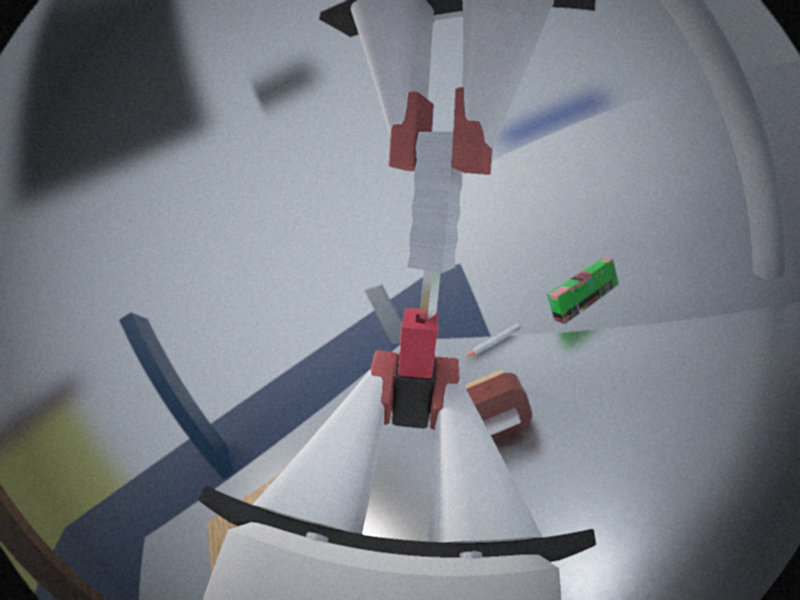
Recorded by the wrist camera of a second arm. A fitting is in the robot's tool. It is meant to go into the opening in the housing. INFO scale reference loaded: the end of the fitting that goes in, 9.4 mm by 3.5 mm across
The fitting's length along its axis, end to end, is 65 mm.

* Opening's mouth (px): [420, 318]
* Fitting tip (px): [427, 316]
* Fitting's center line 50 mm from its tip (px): [439, 177]
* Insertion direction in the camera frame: [-0.06, 0.94, 0.33]
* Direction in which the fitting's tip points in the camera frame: [-0.07, 0.96, 0.28]
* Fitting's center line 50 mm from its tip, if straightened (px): [439, 176]
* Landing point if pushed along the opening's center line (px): [427, 318]
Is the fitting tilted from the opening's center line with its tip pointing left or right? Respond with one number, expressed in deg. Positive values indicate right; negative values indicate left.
0
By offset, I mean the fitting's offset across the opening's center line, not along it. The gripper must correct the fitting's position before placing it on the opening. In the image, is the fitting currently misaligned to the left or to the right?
To the right
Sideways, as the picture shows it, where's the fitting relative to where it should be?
Too far right
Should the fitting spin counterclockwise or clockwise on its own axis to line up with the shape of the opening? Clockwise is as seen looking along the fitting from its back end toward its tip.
Counterclockwise
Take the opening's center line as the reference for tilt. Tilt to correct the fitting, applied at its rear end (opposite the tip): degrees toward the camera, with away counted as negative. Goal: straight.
3°
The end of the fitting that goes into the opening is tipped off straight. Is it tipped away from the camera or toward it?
toward
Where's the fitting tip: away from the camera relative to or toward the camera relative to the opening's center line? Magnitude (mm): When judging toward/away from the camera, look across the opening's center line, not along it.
Away, 1 mm
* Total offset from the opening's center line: 3 mm
